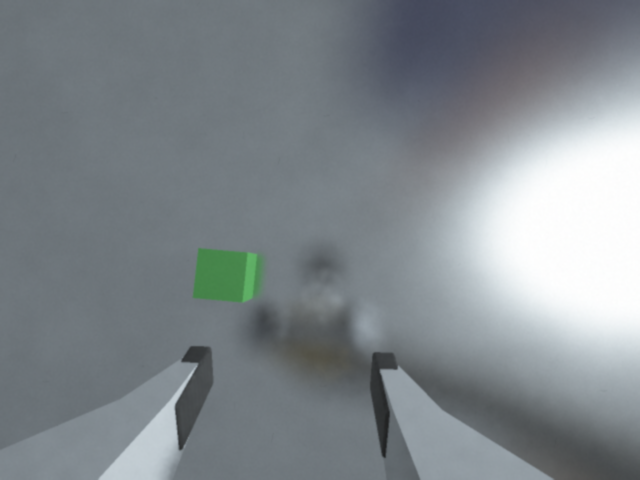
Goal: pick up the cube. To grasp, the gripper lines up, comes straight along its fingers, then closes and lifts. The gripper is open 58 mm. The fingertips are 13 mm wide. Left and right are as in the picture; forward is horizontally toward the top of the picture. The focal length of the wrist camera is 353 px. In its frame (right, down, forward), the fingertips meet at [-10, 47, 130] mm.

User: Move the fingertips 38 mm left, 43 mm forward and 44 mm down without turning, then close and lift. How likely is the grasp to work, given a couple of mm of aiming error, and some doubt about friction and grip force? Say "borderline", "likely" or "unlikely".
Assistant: borderline
